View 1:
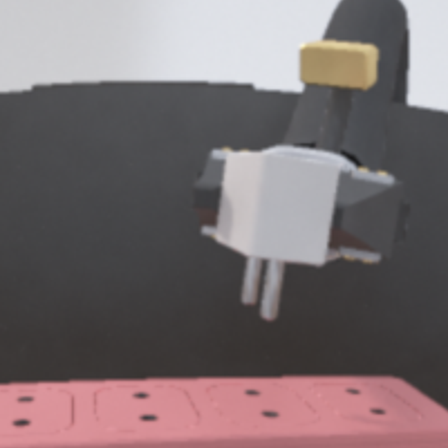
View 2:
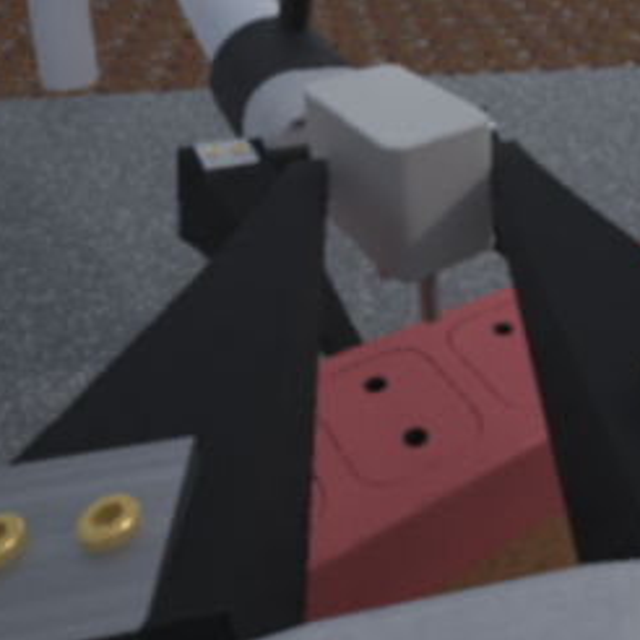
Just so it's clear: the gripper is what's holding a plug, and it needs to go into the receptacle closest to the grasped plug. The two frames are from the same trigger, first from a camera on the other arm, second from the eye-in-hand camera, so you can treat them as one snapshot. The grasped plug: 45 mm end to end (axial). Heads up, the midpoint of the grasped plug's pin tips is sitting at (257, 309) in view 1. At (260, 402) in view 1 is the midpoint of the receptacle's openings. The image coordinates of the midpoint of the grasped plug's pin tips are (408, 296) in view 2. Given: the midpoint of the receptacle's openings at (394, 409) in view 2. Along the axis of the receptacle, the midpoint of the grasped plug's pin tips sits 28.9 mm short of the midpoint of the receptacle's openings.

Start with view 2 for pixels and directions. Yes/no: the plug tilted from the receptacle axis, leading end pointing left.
no
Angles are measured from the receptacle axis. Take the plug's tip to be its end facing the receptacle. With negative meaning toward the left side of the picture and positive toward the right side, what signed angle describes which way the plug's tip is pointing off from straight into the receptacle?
+3°
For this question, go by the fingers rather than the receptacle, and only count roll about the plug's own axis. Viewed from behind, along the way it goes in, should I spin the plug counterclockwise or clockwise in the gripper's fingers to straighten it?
clockwise
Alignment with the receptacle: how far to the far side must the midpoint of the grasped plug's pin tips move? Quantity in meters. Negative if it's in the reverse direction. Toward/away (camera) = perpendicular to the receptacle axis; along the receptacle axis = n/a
-0.0008
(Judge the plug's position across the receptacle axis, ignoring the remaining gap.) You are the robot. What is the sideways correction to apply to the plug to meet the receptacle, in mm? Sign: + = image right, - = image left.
-3.1 mm
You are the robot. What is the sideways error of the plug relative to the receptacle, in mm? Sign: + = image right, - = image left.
+3.1 mm
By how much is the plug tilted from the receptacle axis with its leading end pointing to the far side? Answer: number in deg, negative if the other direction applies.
0
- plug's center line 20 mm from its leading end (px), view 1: (267, 242)
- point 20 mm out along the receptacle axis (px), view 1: (266, 339)
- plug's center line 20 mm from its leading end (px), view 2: (401, 213)
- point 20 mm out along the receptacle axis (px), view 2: (393, 334)
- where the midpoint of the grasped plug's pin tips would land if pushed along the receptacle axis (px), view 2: (409, 405)
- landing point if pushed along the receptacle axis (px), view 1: (250, 402)
